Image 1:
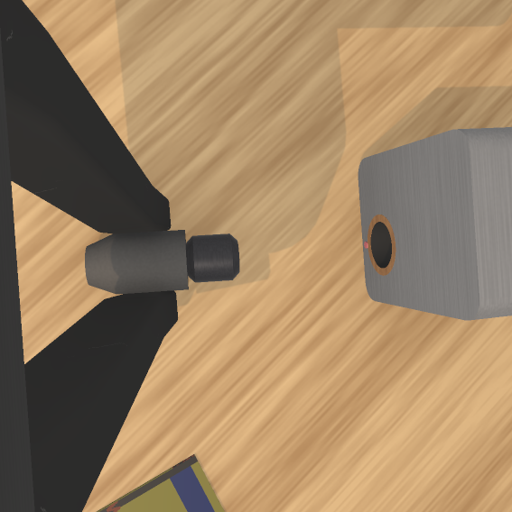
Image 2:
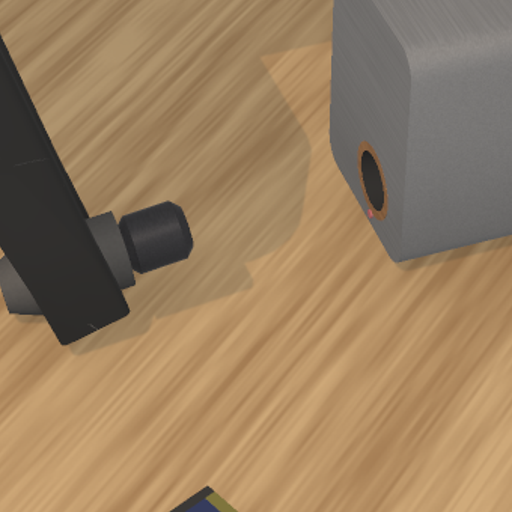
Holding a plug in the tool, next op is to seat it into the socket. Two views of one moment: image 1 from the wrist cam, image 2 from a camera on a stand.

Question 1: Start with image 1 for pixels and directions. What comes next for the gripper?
Swing the plug's back end 8° toward the camera, pivoting on its leading end. Move the plug 0.7 mm toward the camera. Then push it straight in.
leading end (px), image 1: (238, 256)
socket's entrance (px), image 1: (381, 245)
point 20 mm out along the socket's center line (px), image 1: (314, 250)
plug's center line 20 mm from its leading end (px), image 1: (164, 261)
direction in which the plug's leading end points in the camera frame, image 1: [1.00, -0.06, 0.06]
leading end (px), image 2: (186, 226)
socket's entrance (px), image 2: (372, 180)
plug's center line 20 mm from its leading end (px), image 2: (95, 257)
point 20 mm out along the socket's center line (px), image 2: (284, 201)
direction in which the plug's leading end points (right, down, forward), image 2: [0.93, -0.31, 0.18]
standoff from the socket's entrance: 41.8 mm
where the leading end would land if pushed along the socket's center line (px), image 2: (372, 183)
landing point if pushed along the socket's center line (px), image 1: (379, 245)
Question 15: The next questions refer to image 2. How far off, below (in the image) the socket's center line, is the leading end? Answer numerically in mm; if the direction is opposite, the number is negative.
0.5
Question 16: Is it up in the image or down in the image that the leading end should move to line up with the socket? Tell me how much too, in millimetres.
0.5 mm up
